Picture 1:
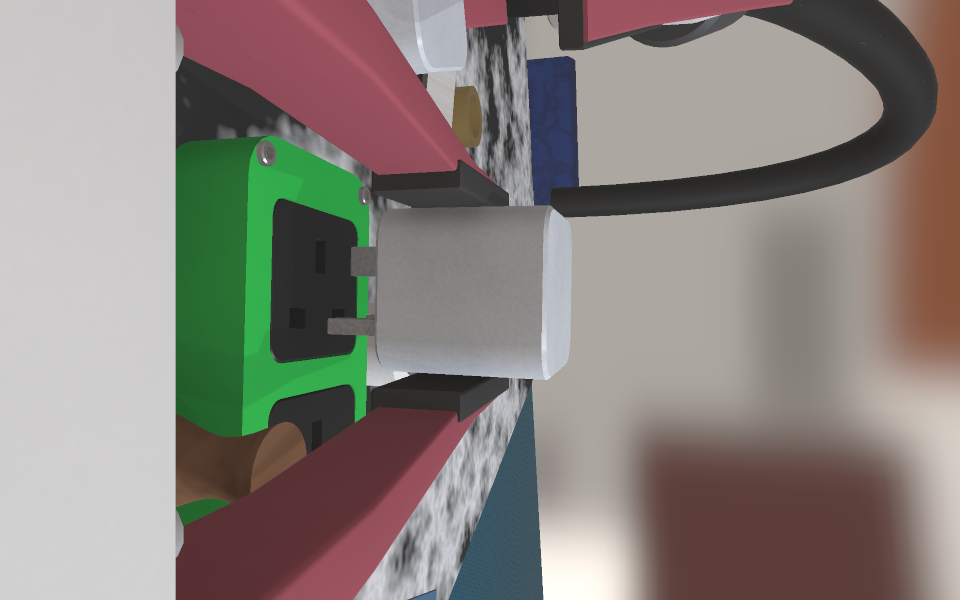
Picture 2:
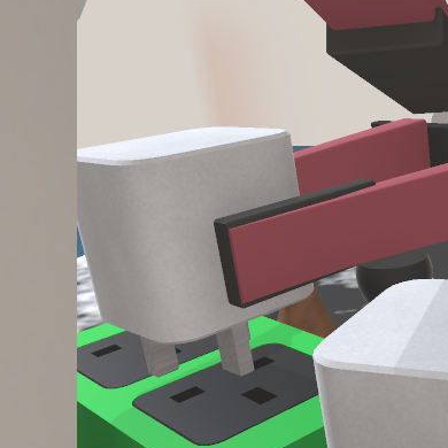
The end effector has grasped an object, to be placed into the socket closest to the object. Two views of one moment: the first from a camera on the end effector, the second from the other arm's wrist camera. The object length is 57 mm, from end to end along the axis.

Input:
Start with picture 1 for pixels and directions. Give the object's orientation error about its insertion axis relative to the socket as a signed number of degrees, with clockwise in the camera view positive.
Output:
-2°
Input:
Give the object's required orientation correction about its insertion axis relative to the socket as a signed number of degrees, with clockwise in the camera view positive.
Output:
2°
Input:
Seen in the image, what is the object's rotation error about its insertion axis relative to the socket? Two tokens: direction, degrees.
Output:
anticlockwise 2
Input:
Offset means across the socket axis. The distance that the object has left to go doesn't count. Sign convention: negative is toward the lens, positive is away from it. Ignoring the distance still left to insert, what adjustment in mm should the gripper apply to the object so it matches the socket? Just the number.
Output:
-4
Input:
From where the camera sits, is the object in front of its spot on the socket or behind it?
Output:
behind
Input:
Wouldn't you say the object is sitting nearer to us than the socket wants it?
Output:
No
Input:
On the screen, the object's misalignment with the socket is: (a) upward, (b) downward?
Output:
(b) downward
